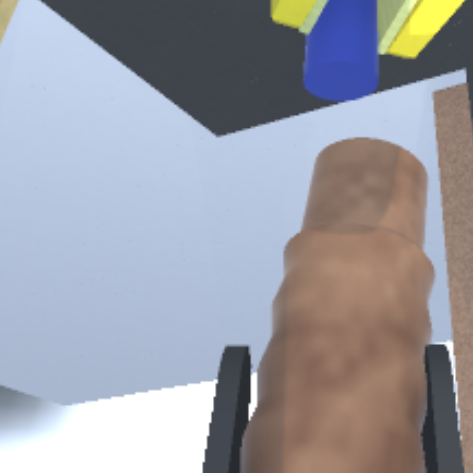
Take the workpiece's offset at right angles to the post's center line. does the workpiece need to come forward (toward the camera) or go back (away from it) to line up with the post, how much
back, 3.9 mm
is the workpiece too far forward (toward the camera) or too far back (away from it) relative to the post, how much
too far forward, 3.9 mm
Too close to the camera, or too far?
Too close.
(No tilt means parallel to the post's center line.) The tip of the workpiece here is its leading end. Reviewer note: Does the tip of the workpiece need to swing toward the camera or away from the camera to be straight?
The tip needs to swing 9° toward the camera.
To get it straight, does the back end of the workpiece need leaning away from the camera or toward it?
Away from the camera
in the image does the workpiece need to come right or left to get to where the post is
left
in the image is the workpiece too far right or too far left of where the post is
too far right
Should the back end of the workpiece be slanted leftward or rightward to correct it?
It should be slanted rightward.
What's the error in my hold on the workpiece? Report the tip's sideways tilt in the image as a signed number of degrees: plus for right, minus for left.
8°
